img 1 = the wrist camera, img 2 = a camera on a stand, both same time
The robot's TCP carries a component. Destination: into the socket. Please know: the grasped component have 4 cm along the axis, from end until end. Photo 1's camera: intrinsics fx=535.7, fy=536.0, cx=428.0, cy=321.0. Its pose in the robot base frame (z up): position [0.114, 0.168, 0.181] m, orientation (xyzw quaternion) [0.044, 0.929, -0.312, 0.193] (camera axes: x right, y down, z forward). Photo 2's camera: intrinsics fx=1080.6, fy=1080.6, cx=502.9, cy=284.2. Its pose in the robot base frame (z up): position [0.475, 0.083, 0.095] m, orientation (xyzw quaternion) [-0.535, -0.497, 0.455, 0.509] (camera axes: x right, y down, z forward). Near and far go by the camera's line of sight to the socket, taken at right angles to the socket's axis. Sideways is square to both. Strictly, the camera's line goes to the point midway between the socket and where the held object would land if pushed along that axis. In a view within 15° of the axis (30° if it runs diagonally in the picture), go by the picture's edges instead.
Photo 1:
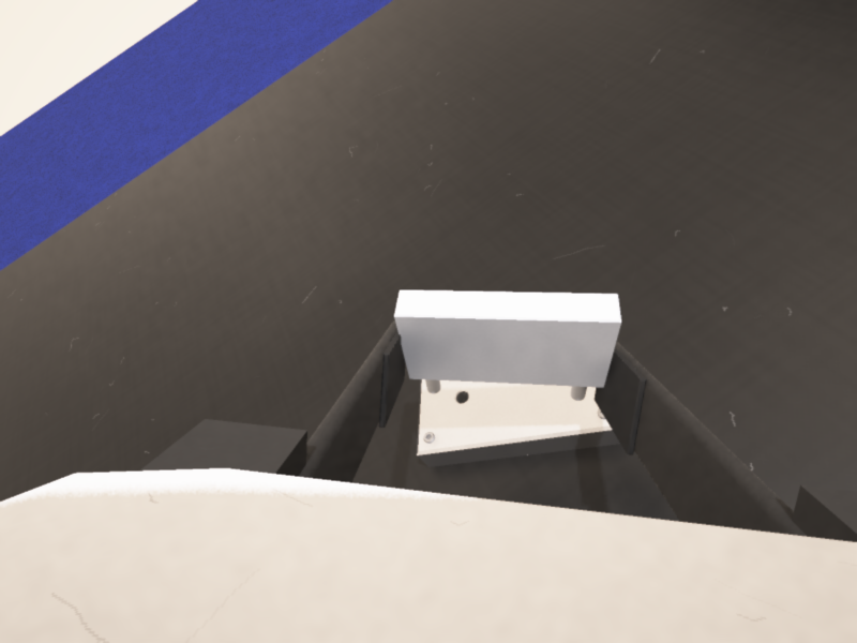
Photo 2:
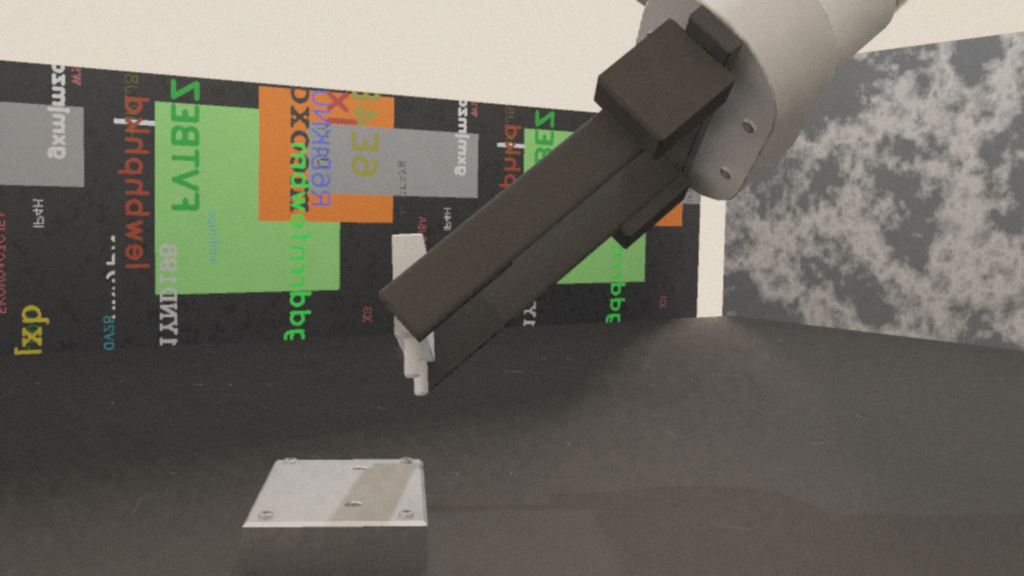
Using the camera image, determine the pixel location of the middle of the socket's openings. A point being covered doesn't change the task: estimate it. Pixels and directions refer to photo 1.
(517, 387)
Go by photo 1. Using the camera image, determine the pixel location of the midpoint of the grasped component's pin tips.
(504, 392)
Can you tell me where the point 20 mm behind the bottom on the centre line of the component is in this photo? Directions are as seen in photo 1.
(504, 353)
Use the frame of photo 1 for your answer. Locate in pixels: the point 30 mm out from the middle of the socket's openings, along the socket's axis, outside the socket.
(492, 343)
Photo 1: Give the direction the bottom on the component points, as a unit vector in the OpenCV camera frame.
[0.11, 0.63, 0.77]
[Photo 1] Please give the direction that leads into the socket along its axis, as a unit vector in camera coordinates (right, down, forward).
[0.39, 0.56, 0.73]
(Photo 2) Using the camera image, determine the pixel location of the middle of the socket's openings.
(356, 484)
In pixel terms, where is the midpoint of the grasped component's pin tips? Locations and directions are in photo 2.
(417, 386)
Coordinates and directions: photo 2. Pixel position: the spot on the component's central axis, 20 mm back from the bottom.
(415, 321)
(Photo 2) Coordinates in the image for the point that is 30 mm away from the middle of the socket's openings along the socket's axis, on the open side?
(357, 385)
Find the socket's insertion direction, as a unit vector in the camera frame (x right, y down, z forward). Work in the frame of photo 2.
[-0.02, 1.00, 0.07]
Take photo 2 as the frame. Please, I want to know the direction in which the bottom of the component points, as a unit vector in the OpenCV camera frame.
[0.05, 0.98, -0.21]
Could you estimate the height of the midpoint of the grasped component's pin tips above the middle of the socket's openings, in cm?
2.9
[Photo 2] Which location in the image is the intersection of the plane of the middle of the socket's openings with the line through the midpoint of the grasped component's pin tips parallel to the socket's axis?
(415, 482)
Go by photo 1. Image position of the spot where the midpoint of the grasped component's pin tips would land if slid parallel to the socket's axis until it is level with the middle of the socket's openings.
(528, 432)
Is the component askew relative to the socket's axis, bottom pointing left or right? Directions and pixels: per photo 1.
Left
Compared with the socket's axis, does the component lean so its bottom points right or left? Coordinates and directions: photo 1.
Left
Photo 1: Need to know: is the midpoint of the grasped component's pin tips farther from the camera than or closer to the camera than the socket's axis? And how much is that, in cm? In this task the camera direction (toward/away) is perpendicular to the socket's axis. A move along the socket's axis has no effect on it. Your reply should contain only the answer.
1.7 cm closer
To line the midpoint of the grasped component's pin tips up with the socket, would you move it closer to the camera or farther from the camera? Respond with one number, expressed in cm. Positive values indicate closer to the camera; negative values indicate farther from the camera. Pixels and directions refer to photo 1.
-1.7
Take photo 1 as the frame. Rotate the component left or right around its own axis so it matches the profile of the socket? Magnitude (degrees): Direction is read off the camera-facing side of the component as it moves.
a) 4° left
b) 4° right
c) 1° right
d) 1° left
b
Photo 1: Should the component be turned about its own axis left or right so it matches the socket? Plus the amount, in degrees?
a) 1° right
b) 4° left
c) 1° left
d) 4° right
d
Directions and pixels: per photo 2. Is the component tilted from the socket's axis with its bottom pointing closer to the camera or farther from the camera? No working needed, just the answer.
Closer
